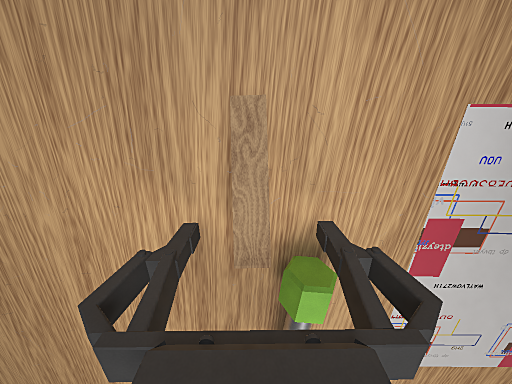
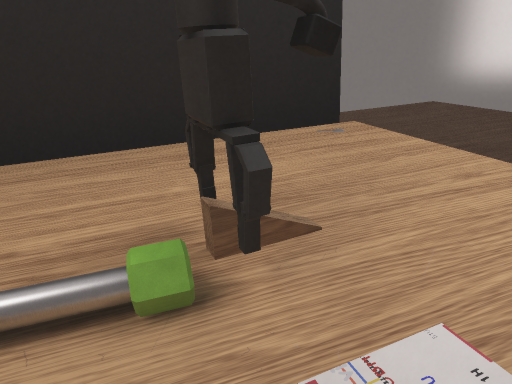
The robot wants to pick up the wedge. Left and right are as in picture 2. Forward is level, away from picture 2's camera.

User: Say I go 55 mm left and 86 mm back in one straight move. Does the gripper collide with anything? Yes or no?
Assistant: No
